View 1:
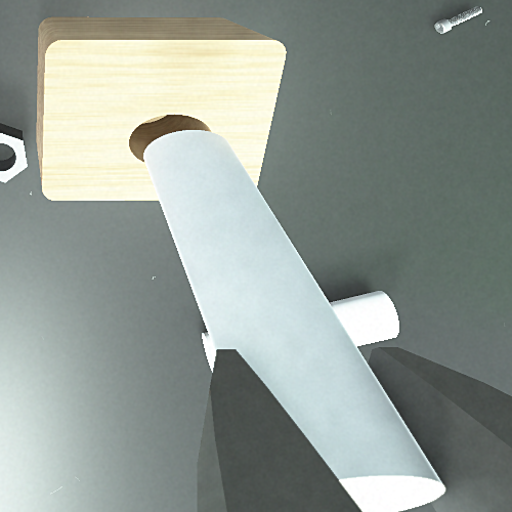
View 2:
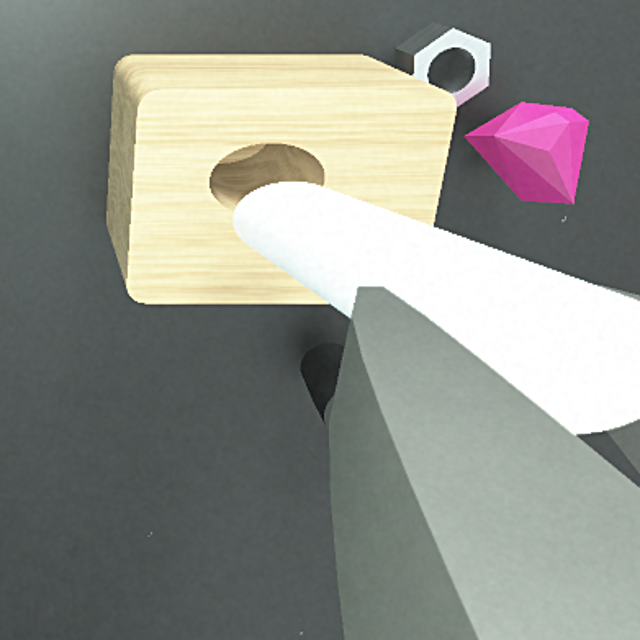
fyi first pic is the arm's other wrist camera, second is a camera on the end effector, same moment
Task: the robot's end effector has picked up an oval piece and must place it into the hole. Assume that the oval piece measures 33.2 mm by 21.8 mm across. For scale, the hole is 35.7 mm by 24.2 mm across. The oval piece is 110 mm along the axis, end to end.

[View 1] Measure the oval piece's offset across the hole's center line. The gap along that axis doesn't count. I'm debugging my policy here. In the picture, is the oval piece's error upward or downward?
Upward
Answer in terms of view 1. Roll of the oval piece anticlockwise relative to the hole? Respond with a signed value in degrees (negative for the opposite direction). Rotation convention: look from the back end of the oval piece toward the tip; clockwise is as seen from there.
0.0
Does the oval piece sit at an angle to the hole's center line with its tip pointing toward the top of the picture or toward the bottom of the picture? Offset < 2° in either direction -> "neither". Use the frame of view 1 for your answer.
Up
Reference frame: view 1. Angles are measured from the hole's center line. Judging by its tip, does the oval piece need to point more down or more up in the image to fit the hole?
down
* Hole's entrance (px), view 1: (170, 141)
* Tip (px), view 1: (187, 153)
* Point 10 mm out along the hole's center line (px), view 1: (178, 151)
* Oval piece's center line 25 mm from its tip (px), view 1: (209, 198)
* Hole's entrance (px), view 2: (267, 180)
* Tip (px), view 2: (291, 219)
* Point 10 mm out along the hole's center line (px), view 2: (277, 192)
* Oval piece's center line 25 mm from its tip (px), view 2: (327, 237)
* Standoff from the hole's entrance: 21 mm
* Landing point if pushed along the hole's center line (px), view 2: (267, 192)
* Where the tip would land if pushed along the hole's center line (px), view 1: (170, 132)
